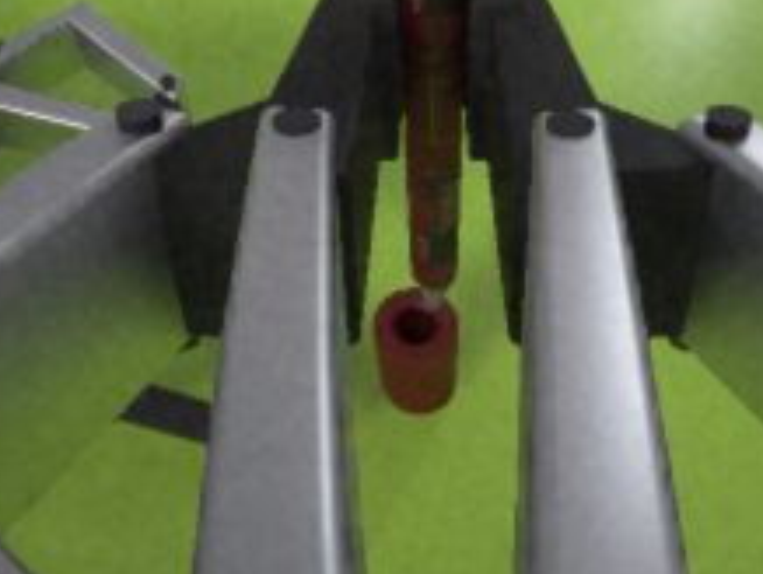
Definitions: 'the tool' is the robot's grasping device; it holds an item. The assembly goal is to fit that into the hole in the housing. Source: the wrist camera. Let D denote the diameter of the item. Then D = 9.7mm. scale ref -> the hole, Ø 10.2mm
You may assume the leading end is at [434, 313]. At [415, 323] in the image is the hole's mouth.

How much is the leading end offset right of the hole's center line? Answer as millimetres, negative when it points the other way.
4.5
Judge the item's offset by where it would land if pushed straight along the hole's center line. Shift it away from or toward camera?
Away
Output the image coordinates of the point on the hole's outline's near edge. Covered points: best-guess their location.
[416, 342]
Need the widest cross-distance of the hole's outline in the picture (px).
43
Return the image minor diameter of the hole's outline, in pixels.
37
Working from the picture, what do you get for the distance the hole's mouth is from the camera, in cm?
20.9 cm
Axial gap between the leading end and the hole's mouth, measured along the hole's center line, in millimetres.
9.4 mm
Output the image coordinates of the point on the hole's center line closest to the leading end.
[414, 307]
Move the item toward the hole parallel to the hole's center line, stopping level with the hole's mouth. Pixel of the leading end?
[434, 329]
